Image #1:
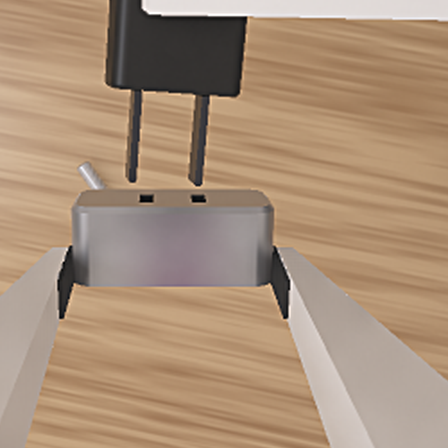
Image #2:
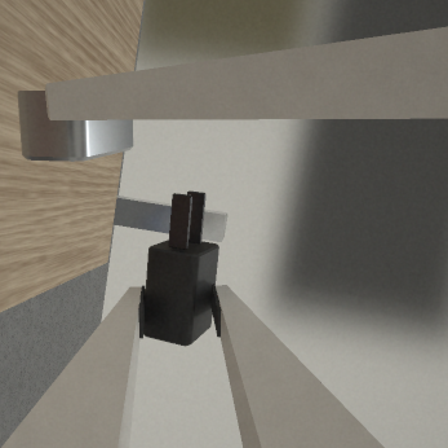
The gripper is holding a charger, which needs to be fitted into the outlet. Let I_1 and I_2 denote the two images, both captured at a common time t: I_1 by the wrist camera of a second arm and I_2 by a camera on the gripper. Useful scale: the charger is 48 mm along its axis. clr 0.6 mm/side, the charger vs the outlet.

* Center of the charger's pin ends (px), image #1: (162, 182)
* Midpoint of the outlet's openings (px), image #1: (172, 198)
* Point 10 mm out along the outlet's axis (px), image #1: (172, 158)
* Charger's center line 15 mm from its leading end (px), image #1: (168, 104)
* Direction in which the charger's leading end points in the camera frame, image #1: [-0.08, 0.98, 0.20]
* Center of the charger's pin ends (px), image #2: (189, 192)
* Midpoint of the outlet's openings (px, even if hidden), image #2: (85, 154)
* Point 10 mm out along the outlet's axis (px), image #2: (87, 184)
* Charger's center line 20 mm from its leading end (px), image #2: (184, 252)
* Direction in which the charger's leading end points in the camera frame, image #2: [0.08, -0.97, -0.23]
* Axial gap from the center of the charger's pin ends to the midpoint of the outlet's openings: 12 mm
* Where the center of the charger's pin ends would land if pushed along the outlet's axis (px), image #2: (190, 156)
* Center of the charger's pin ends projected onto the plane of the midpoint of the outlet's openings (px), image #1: (162, 239)
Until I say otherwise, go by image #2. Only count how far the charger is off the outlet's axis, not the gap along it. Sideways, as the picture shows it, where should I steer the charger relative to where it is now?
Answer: Further left
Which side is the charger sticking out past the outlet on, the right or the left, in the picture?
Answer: right
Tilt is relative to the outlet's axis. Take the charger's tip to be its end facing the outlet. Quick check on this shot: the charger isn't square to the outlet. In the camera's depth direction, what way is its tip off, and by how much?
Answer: Away from the camera, 3°
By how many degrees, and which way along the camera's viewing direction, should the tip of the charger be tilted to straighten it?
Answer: 3° toward the camera
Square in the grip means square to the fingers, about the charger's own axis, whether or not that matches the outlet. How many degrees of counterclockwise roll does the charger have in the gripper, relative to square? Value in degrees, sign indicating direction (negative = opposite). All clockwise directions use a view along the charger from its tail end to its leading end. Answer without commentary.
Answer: 24
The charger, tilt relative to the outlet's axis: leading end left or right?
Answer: Right
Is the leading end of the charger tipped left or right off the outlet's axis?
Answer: Right
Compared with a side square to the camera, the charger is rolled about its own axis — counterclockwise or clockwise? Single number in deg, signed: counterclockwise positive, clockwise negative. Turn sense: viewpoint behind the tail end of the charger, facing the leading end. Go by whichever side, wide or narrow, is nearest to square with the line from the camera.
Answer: 21
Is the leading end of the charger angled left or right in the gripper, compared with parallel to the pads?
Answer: Right
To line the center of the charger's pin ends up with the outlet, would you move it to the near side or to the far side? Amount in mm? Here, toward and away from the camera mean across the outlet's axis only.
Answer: 9 mm to the far side
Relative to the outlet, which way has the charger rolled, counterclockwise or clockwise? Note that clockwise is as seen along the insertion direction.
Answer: Counterclockwise
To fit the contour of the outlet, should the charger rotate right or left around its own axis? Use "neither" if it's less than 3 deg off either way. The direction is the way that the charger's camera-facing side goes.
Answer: Right
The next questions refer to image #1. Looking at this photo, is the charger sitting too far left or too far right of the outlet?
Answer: It's sitting too far left.
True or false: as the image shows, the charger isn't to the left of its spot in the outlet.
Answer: False
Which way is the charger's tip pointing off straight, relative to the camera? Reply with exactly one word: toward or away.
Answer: toward
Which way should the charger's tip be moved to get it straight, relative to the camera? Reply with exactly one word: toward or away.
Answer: away
